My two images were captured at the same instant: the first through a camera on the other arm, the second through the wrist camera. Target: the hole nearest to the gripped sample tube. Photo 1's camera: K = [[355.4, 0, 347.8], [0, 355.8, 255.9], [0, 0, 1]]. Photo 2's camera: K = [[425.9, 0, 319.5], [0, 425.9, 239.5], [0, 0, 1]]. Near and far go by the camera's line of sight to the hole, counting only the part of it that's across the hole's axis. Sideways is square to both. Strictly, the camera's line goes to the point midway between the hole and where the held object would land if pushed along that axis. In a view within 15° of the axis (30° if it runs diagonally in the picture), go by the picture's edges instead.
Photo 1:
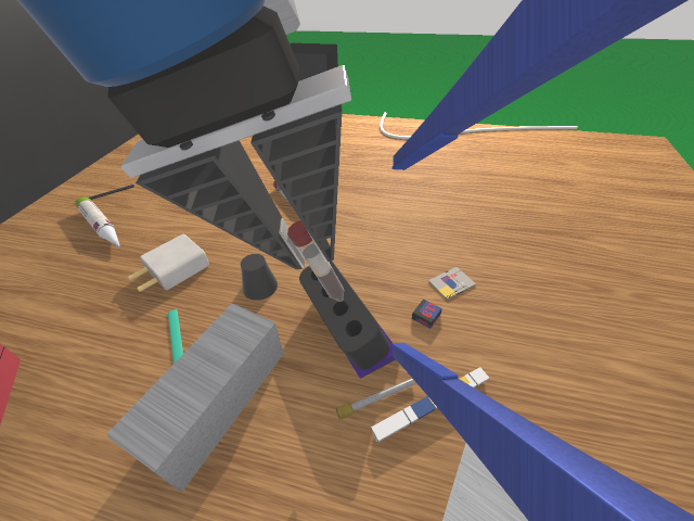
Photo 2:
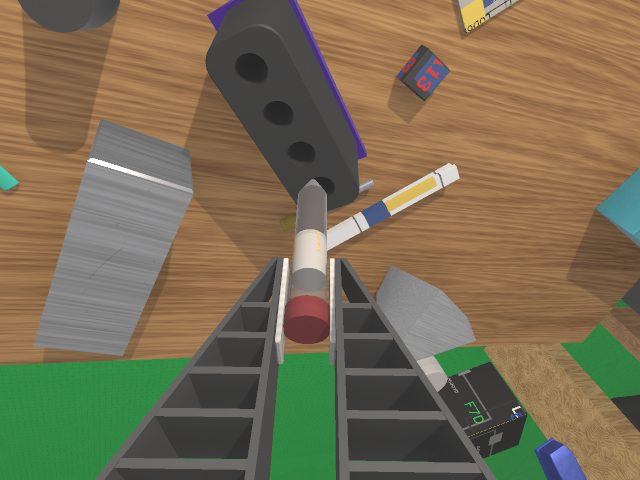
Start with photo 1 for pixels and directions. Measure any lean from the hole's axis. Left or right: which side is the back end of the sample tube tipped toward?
Right
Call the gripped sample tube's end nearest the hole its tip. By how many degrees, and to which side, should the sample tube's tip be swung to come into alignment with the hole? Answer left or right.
2 degrees, right
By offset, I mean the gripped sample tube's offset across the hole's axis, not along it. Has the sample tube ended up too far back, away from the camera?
No
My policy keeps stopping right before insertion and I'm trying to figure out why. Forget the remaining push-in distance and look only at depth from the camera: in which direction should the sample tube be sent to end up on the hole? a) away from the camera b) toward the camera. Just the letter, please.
a
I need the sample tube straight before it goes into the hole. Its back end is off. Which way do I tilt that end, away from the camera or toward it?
Toward the camera.
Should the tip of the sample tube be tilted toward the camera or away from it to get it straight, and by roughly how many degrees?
Away from the camera, 3°
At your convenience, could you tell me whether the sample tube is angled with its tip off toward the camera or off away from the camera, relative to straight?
Toward
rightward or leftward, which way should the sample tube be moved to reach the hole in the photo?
leftward
